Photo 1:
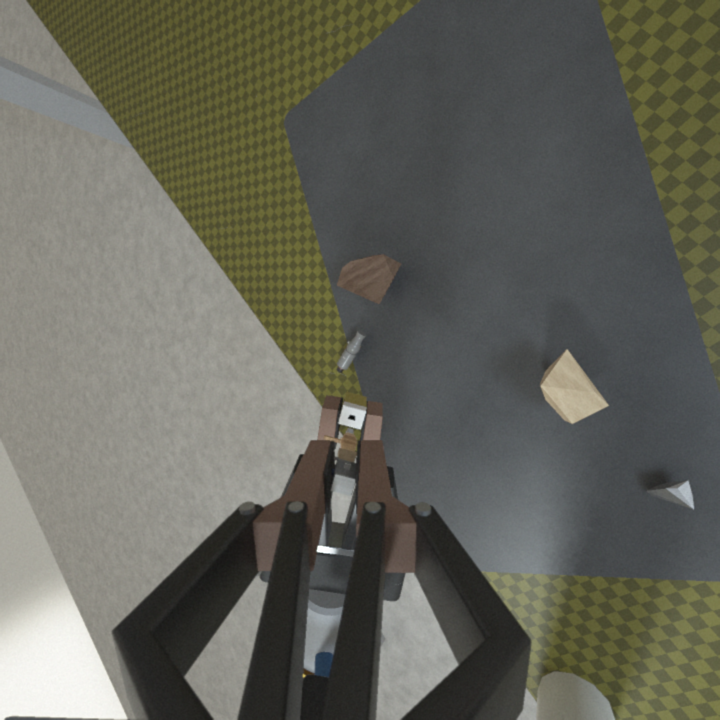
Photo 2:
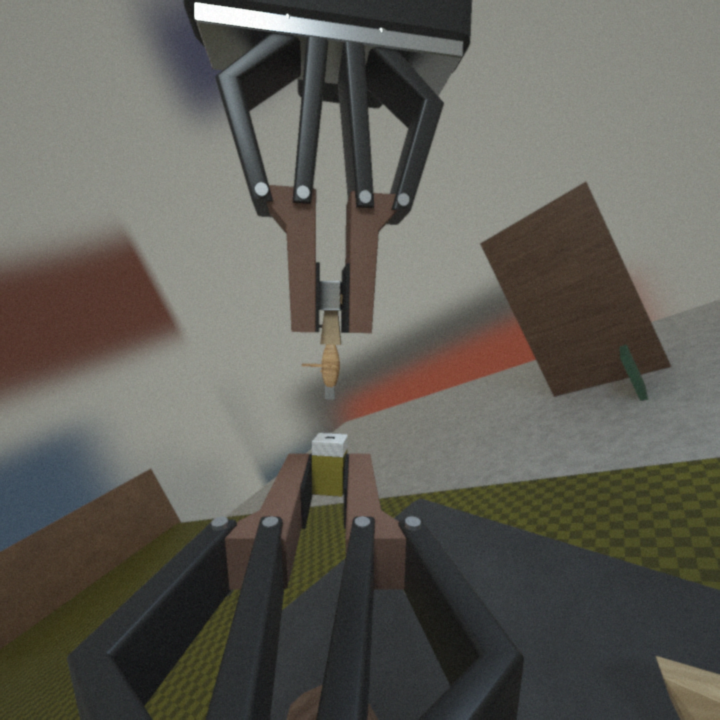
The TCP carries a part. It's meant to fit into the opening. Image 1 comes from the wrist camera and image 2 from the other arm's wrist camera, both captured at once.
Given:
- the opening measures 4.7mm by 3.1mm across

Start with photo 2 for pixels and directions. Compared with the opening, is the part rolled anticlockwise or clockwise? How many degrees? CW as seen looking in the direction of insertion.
Unclear from this view: somewhere between 24° clockwise and 11° anticlockwise. A closer look or another angle would help.

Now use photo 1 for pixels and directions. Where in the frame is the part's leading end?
[350, 430]

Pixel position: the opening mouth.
[352, 417]

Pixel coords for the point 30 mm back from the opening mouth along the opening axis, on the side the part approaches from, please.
[348, 442]

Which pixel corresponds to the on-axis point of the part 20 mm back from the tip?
[347, 449]

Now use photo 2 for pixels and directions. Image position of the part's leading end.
[330, 398]

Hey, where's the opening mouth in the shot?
[330, 437]

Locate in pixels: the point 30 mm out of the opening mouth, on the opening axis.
[330, 369]

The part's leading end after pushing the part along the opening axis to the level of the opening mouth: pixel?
[330, 437]

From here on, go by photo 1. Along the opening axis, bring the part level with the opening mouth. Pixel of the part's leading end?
[352, 417]
